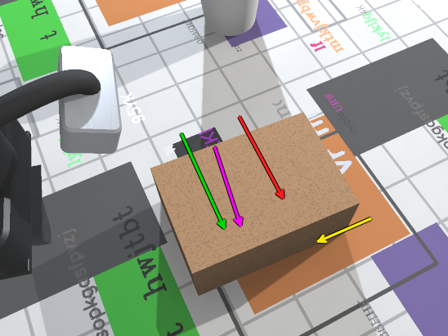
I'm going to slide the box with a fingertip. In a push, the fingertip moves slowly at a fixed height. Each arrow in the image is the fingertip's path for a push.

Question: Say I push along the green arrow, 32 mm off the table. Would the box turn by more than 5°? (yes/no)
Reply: yes

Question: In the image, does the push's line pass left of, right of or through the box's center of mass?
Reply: Left of it

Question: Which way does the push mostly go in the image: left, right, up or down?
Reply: down
